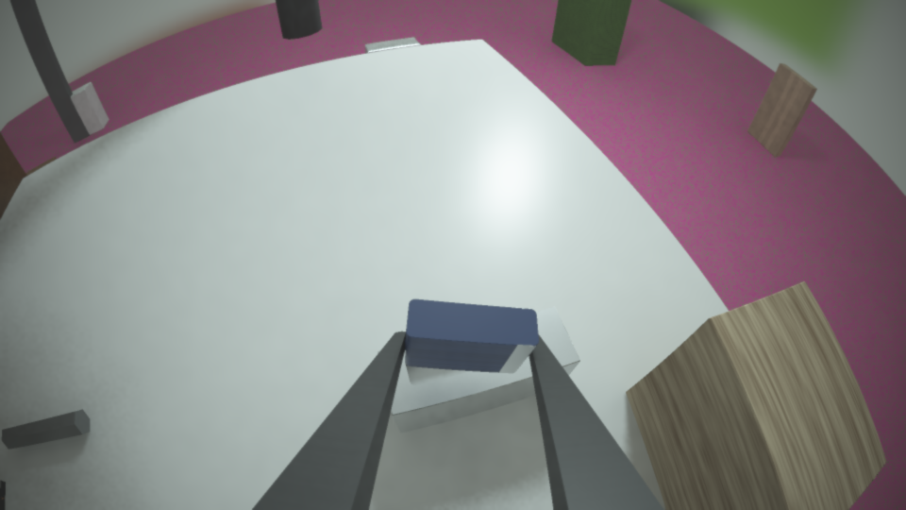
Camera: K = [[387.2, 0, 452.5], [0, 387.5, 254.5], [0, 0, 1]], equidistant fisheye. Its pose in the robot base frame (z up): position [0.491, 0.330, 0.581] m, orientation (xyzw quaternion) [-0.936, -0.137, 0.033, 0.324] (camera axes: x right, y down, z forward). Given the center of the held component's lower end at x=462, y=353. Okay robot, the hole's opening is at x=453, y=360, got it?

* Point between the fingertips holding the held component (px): x=466, y=337
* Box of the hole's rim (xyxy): [403, 335, 502, 386]
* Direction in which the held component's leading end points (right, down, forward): [-0.12, 0.59, 0.80]
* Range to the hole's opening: 16.0 cm
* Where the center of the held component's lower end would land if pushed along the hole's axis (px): x=459, y=380

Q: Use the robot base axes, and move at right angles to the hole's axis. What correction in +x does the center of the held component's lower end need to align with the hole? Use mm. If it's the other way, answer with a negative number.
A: -5

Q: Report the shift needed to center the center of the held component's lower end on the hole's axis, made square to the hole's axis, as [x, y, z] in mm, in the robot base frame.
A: [-4.5, 7.6, 0.0]

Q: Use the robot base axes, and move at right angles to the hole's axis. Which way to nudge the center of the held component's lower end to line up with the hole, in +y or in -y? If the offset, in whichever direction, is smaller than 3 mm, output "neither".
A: +y

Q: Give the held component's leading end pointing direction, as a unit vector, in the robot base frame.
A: [-0.10, 0.00, -1.00]

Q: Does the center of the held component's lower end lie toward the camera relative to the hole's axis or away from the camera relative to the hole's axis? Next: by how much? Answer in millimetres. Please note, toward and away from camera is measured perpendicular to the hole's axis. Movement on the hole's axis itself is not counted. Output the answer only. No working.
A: Toward, 8 mm

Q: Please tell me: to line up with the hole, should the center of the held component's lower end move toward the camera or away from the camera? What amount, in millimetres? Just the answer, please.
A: Away, 8 mm

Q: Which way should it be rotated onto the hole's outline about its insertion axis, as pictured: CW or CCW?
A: CCW

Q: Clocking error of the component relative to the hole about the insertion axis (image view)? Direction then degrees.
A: CW 18 deg

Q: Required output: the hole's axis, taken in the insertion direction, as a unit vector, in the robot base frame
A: [0.00, 0.00, -1.00]
